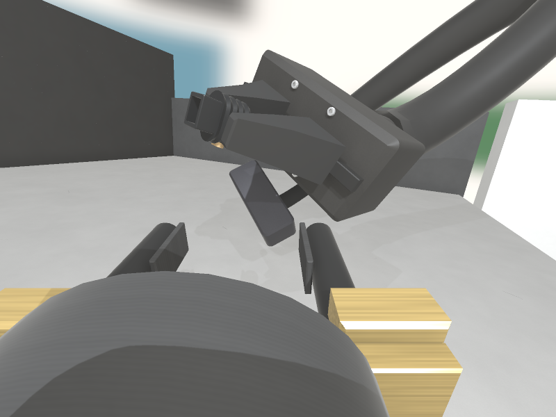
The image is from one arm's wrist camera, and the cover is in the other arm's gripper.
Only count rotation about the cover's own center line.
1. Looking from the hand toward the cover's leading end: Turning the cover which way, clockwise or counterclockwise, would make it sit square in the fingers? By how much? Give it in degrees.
18° counterclockwise
